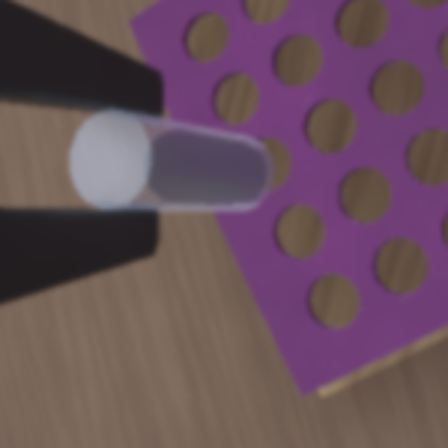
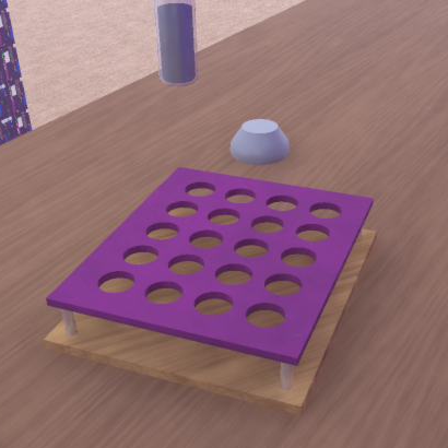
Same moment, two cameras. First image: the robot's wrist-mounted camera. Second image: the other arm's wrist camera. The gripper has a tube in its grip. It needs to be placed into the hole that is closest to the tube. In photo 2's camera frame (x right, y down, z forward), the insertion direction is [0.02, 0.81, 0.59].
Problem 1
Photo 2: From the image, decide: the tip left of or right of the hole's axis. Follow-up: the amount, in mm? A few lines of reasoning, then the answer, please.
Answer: Tip at [179, 80], hole at [186, 264]
Gap along the axis ≈ 82.5 mm
Pushed straight in, it lands at [190, 263]
Its miss has a component of 4.4 px right
Scale that way ≈ 2.25 px/mm
Offset = 4.4 / 2.25 = 2.0 mm
Answer: right, 2.0 mm
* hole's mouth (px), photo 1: [364, 195]
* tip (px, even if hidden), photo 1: [241, 173]
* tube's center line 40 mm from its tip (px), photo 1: [131, 161]
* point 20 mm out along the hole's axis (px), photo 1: [341, 193]
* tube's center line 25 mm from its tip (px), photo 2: [174, 11]
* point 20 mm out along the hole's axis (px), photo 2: [183, 225]
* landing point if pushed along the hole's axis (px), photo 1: [366, 188]
